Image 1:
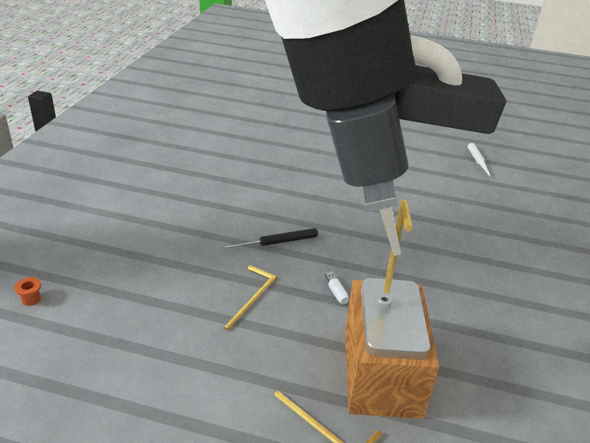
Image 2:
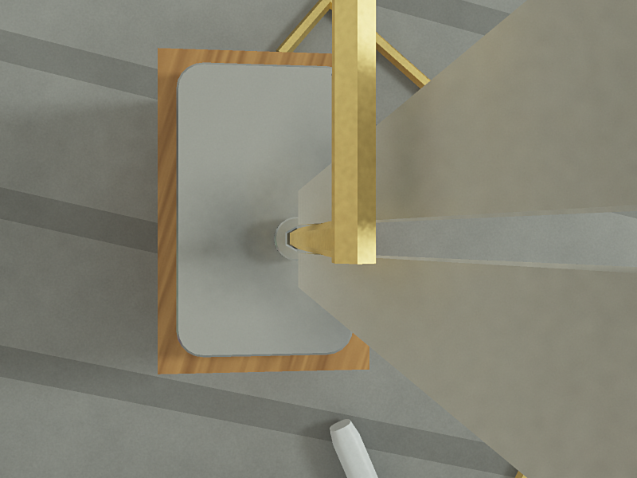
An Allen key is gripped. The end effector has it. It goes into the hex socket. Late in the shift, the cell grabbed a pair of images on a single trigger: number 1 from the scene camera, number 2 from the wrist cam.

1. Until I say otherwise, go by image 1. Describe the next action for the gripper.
It's lined up and straight, so slide it straight in.
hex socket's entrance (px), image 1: (384, 298)
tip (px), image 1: (386, 291)
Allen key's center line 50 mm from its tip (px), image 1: (396, 240)
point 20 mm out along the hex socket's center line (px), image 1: (388, 279)
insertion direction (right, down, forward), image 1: [-0.06, 0.81, 0.58]
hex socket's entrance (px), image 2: (296, 238)
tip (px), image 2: (298, 238)
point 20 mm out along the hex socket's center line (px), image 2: (302, 238)
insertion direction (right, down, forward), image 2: [-0.10, 0.00, 0.99]
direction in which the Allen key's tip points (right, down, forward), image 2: [-0.11, 0.00, 0.99]
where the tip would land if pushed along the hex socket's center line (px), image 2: (296, 238)
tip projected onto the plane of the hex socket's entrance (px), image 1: (385, 298)
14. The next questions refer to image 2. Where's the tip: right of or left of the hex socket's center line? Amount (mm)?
0.0 mm
